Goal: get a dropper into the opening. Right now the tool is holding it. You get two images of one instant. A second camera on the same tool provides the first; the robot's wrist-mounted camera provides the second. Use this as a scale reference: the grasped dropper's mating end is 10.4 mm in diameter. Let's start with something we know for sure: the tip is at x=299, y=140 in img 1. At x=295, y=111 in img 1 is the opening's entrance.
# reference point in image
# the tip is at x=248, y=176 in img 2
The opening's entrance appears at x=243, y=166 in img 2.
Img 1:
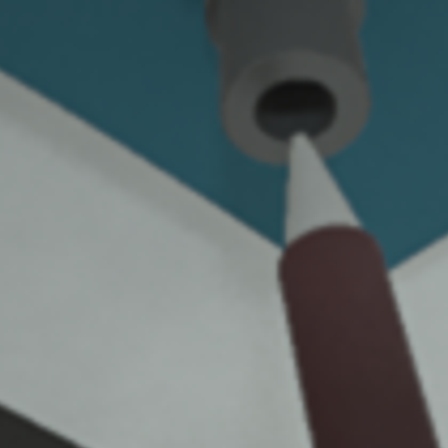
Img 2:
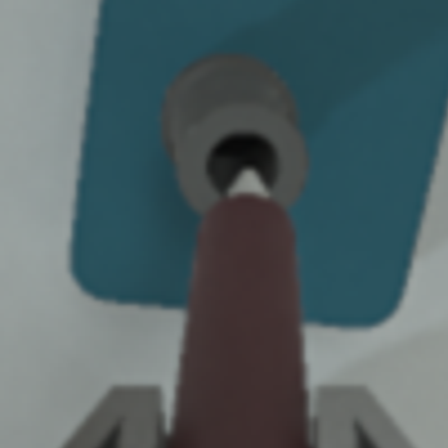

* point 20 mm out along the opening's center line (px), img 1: x=306, y=205
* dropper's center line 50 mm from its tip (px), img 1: x=367, y=415
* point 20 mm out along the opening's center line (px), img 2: x=256, y=207
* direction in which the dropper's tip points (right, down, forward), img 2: [-0.01, -0.53, 0.85]
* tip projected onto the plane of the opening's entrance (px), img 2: x=244, y=164
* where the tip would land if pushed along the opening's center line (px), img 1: x=296, y=113
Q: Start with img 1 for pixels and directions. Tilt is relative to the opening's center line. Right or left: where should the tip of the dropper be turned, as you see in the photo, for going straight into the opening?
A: right
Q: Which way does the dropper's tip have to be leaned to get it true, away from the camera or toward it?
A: Toward
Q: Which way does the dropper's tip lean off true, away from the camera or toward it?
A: Away
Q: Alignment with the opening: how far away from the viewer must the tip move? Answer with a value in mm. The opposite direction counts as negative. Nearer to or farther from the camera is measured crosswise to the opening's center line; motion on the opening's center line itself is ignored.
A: -0.4
